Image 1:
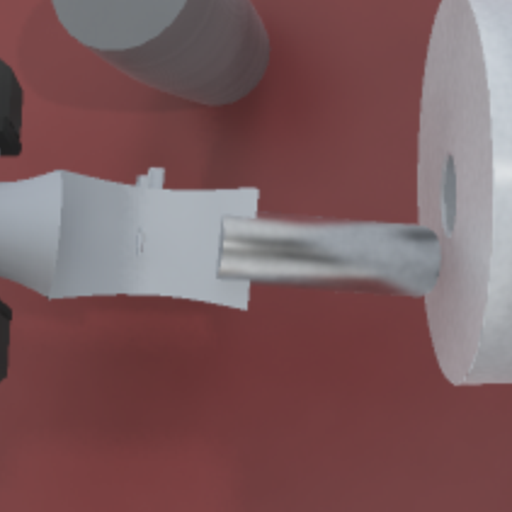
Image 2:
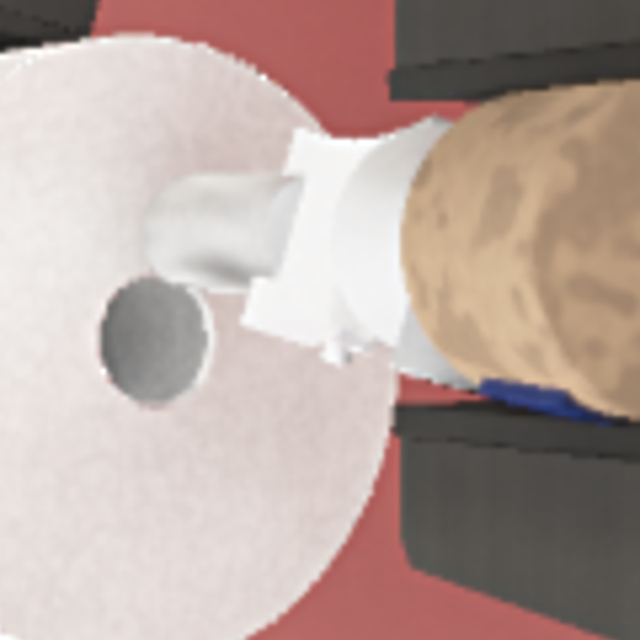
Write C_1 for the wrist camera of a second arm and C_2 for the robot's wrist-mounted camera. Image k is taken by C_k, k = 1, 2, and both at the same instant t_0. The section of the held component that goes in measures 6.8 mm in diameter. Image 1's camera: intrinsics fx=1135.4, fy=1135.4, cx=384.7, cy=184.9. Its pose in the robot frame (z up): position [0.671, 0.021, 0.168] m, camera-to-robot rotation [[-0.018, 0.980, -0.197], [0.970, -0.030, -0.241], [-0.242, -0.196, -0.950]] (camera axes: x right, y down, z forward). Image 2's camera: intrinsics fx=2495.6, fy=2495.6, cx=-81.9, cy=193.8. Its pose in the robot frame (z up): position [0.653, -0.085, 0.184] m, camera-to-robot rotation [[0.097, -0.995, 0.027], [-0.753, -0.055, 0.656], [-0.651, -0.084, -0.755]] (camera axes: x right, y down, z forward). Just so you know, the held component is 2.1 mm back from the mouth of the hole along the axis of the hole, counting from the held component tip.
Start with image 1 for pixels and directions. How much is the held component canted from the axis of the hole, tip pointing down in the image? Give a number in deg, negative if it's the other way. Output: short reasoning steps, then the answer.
Tip at (427, 261)
30 mm back along its center line: (106, 237)
If it were straight, that would be at (104, 264)
The difference has a component of 28.9 px up in the image
At about 11.34 px/mm, that's 28.9 / 11.34 = 2.5 mm
Its tail end leans asin(2.5 / 30) = 5° that way, so its tip points down in the image
Final answer: +5
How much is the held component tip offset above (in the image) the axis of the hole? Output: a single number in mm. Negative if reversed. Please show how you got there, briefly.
Tip at (427, 261), hole at (448, 194)
Gap along the axis ≈ 2.1 mm
Pushed straight in, it lands at (449, 261)
Its miss has a component of 67.2 px down in the image
Scale that way ≈ 10.48 px/mm
Offset = 67.2 / 10.48 = 6.4 mm
Final answer: -6.4
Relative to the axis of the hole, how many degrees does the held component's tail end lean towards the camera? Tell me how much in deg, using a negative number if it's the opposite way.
+14
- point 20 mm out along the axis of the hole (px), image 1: (237, 194)
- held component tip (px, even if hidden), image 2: (192, 232)
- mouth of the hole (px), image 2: (157, 339)
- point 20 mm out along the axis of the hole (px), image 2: (369, 350)
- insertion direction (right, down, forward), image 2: [-0.47, 0.02, 0.88]
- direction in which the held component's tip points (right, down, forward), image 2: [-0.22, 0.00, 0.98]
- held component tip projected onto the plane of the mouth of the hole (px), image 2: (172, 232)
